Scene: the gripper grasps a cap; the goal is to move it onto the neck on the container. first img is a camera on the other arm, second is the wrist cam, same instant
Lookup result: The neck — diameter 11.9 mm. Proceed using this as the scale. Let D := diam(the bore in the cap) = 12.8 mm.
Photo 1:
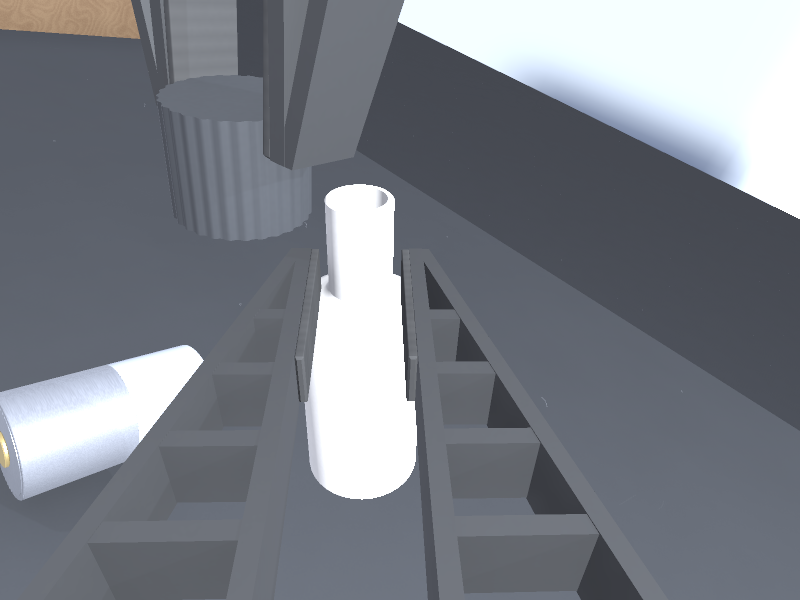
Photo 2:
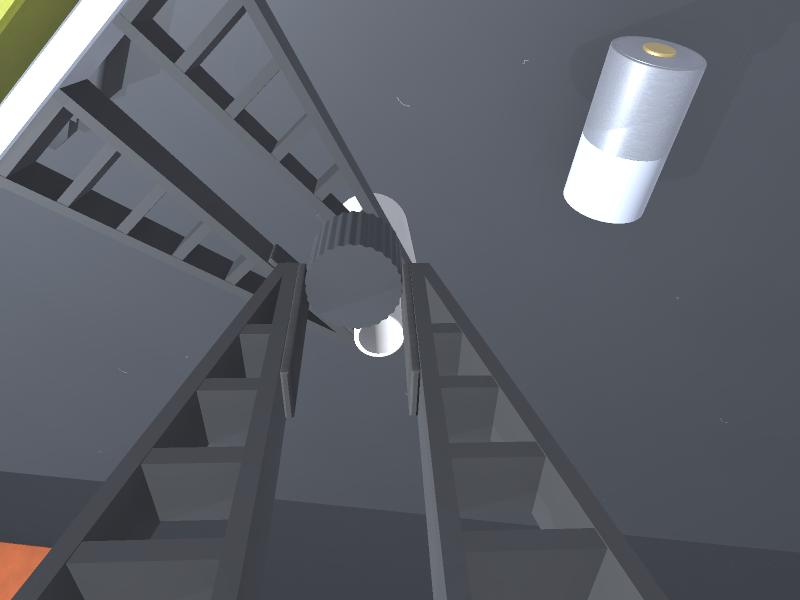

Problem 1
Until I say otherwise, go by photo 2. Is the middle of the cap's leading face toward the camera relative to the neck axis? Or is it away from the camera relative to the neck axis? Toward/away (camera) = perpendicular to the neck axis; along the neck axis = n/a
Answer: Toward

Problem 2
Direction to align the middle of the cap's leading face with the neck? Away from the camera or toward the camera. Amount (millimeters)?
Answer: Away, 26.3 mm

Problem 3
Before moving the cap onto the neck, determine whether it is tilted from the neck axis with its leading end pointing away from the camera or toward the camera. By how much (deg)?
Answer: Toward, 1°

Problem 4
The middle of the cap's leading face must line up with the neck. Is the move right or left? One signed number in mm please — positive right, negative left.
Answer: 3.7

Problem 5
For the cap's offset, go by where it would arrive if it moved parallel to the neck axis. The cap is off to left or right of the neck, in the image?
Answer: Left
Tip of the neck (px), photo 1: [359, 198]
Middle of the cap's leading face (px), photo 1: [243, 207]
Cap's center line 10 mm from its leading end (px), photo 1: [238, 133]
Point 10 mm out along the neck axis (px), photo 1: [358, 141]
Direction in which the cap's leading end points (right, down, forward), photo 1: [-0.09, 0.82, 0.57]
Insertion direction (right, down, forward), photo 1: [-0.03, 0.83, 0.56]
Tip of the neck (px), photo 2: [379, 336]
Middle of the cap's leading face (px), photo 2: [357, 251]
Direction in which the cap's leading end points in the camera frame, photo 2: [-0.03, -0.52, 0.86]
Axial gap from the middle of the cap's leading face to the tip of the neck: 8.6 mm
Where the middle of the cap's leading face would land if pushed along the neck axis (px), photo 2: [356, 234]
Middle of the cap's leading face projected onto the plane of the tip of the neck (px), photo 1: [251, 263]
